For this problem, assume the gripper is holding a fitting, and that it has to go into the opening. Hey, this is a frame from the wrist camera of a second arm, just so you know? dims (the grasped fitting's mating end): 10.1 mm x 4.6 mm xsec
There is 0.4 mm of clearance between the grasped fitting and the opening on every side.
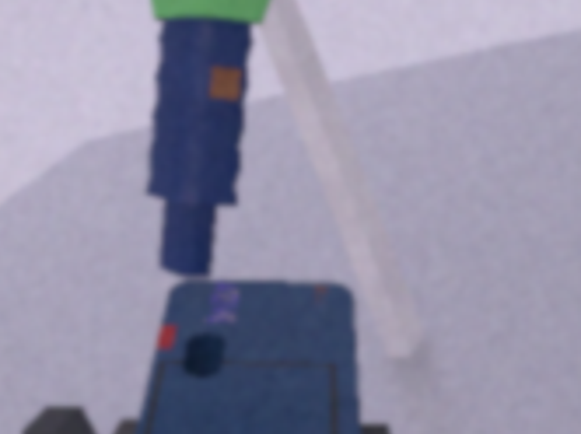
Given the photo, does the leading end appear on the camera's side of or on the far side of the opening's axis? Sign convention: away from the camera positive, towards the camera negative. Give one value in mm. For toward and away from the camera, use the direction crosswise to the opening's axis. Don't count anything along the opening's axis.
1.2
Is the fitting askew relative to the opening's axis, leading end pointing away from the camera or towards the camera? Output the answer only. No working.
towards
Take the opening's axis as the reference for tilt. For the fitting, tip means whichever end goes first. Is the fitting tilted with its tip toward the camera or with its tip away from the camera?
It's tilted 21° with its tip toward the camera.
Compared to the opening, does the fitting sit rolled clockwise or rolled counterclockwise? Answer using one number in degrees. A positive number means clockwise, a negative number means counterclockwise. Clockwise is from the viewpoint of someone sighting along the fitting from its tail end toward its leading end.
-31
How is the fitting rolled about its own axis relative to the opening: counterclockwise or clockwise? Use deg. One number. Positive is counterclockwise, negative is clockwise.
31
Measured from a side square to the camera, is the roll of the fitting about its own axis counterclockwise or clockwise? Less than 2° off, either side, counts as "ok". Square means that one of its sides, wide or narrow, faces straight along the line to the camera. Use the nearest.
counterclockwise
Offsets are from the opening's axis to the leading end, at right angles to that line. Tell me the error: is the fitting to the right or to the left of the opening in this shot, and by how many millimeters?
To the left, 2.2 millimeters
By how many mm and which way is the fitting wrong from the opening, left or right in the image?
2.2 mm left
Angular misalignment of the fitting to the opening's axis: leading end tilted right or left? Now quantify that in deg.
7° left
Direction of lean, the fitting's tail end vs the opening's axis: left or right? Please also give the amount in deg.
7° right
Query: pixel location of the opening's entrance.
(204, 354)
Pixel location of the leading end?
(184, 272)
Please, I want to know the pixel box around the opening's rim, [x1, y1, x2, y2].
[182, 333, 225, 377]
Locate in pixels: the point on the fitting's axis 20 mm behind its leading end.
(197, 120)
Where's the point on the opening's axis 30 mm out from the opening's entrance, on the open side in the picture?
(196, 150)
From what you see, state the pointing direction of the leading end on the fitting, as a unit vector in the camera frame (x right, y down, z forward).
[-0.09, 0.98, 0.16]
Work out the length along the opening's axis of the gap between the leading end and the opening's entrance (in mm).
12.2
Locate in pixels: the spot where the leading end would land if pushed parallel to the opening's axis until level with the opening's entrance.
(188, 350)
